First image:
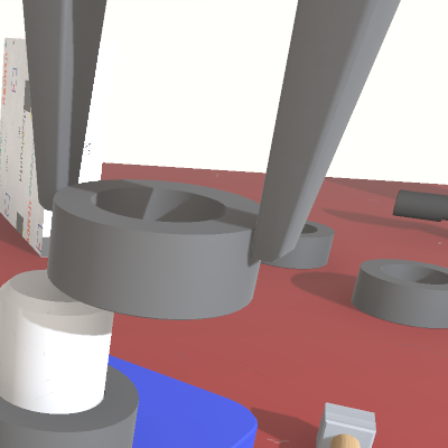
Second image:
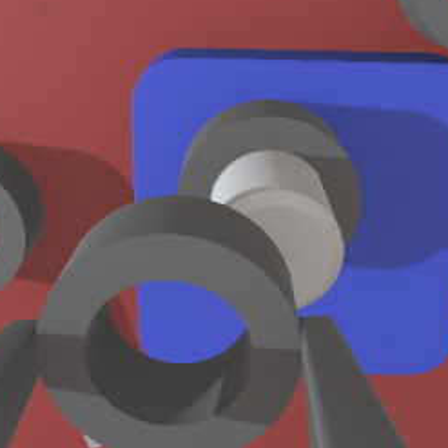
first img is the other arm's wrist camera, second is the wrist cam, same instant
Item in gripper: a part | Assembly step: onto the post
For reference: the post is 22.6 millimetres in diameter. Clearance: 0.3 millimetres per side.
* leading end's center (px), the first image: (146, 280)
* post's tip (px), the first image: (57, 284)
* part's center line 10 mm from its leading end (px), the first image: (153, 228)
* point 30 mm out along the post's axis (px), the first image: (71, 129)
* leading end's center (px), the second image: (179, 301)
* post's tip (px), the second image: (276, 259)
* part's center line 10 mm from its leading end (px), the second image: (172, 336)
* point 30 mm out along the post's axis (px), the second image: (293, 379)
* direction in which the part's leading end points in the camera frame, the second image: [0.02, -0.30, 0.95]
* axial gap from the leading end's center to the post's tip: 3.7 mm
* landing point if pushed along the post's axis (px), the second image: (181, 289)
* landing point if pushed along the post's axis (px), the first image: (143, 298)

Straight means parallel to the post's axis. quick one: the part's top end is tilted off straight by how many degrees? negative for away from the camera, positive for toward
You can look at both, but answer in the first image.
+1.7°

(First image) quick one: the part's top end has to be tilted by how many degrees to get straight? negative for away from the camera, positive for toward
-1.7°

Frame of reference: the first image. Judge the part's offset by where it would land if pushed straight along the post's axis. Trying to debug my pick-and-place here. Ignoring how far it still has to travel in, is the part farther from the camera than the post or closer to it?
Closer

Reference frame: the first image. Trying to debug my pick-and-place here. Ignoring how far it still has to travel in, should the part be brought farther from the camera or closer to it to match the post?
Farther

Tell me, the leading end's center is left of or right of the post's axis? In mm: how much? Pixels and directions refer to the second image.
left, 15.5 mm

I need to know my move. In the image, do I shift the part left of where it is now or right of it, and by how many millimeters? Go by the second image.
Right of it, 15.5 mm
